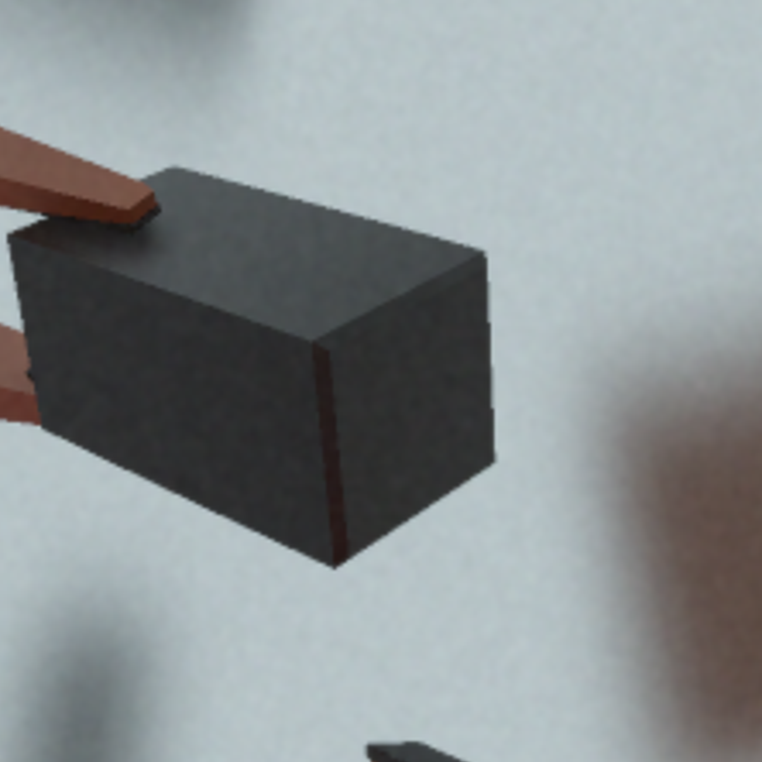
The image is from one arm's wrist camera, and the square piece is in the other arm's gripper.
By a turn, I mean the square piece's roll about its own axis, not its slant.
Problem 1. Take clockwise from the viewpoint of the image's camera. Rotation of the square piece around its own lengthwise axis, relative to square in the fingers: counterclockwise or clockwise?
Clockwise

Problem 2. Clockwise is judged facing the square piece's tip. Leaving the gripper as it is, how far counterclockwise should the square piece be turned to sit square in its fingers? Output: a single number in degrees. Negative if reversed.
11

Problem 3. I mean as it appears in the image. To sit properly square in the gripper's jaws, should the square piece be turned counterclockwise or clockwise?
Counterclockwise
